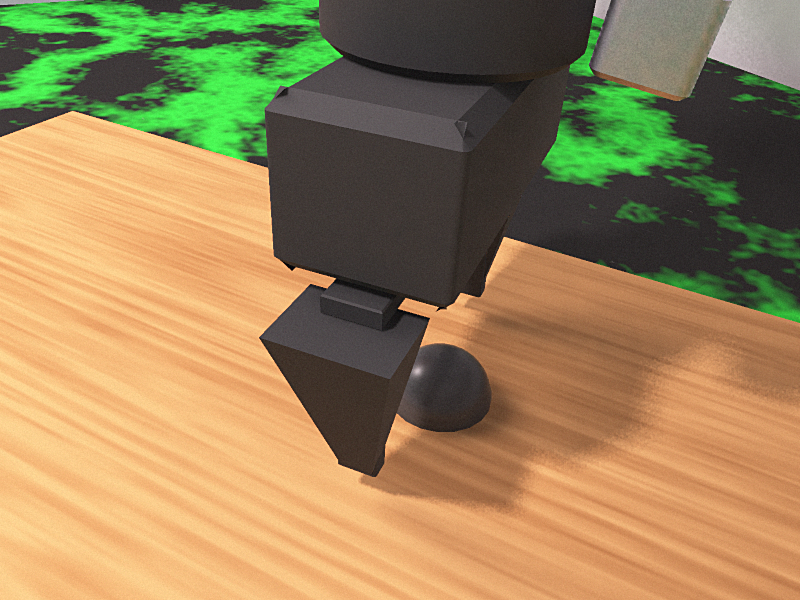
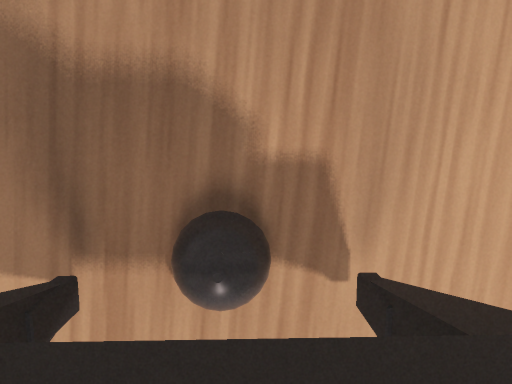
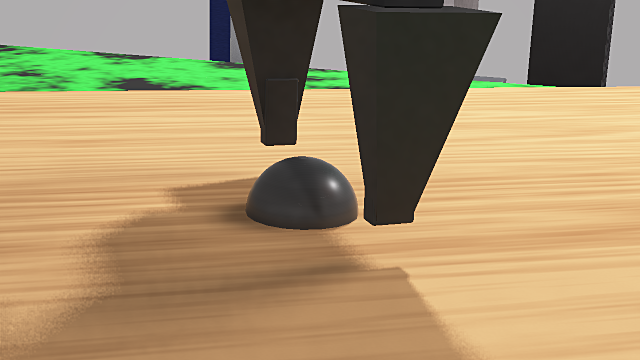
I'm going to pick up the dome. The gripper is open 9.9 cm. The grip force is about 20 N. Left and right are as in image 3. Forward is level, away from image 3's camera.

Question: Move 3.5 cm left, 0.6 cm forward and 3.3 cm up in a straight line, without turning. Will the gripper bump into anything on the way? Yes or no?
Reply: No
